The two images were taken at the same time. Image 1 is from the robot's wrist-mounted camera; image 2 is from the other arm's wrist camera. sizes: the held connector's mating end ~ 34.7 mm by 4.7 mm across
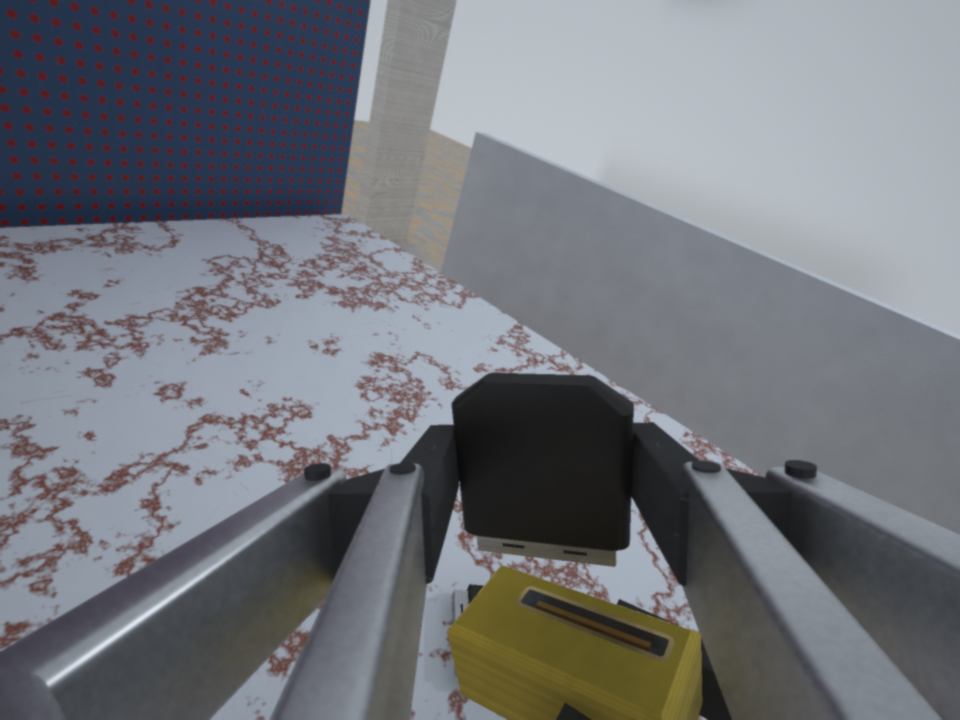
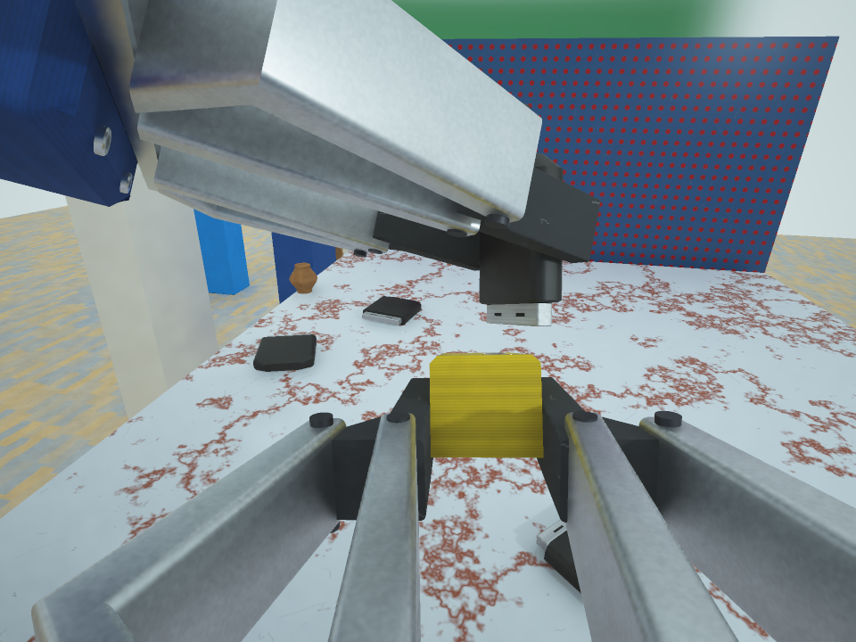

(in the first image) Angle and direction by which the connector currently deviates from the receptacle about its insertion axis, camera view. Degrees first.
20° counterclockwise
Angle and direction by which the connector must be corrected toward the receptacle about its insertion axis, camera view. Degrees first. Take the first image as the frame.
20° clockwise
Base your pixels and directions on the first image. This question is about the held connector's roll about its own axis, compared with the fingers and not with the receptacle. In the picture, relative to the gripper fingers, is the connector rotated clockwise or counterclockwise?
It's rotated clockwise.
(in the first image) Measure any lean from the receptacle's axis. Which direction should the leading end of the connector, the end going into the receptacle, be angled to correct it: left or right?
right
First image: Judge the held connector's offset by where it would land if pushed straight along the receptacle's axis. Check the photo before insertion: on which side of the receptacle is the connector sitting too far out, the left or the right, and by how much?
The left, 9 mm
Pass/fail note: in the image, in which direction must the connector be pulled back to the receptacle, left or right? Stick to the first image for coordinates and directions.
Right
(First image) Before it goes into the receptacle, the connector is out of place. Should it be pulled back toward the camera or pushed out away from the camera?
Pulled back
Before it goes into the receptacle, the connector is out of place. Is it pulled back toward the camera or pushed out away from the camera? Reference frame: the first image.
Pushed out
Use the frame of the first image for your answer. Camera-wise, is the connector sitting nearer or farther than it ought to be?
farther
